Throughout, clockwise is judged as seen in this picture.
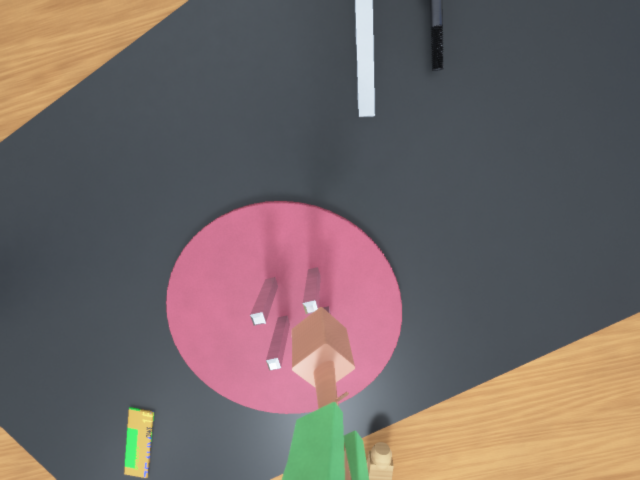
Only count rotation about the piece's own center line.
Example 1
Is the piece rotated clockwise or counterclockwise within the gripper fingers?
Counterclockwise
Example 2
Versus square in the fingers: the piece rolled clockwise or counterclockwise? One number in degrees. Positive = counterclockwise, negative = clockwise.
+11
